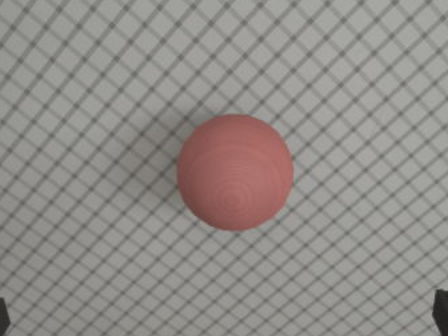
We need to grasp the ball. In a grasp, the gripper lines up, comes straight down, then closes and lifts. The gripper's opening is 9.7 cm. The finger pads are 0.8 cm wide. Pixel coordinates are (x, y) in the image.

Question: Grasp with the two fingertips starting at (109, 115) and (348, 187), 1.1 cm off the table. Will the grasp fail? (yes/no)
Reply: no
